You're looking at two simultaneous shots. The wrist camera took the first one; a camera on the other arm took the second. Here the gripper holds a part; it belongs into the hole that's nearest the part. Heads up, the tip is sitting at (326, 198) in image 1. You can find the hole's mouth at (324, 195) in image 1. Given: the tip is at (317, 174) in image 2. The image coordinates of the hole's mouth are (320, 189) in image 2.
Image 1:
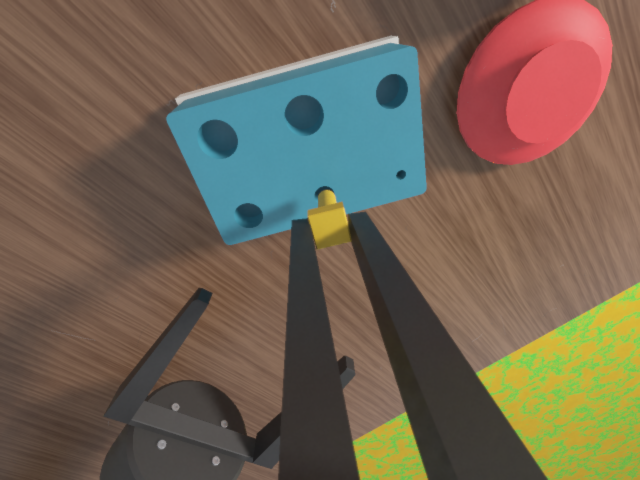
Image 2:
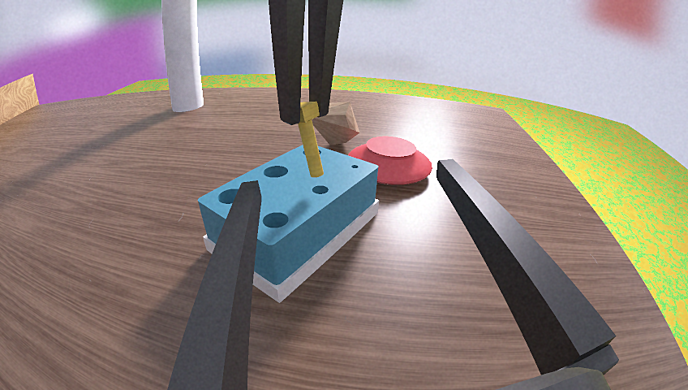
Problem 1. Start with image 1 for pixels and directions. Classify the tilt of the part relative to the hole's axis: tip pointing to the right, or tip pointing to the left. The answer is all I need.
Right
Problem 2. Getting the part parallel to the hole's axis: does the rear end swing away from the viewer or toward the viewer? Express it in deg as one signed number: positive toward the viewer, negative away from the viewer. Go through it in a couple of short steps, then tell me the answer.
If it were straight, the part would be seen about 26° from end-on
It's seen about 14° from end-on
Its rear end leans 26 - 14 = 12° toward the viewer, so its tip points away from the viewer
Final answer: -12
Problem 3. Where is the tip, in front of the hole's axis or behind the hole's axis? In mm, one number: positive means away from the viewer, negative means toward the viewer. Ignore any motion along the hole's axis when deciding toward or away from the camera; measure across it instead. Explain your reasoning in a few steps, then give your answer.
Image 1: tip at (326, 198), hole at (324, 195)
Image 2: tip at (317, 174), hole at (320, 189)
Let g be the gap along the axis, d the offset away from image 1's camera, and s the offset to the right in image 1
s ≈ 0.6 mm
In image 1 it looks 1.9 mm out along the axis: 0.44 g + 0.9 d = 1.9
In image 2 it looks 9.6 mm out along the axis: 0.85 g - 0.31 d + 0.42 s = 9.6
Solving: g = 10.0 mm, d = -2.8 mm
Final answer: -2.8
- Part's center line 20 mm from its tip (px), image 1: (327, 210)
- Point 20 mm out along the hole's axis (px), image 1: (329, 213)
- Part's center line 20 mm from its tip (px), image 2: (310, 145)
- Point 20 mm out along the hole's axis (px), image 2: (320, 161)
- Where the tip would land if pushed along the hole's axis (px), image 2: (317, 188)
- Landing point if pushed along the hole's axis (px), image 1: (324, 190)
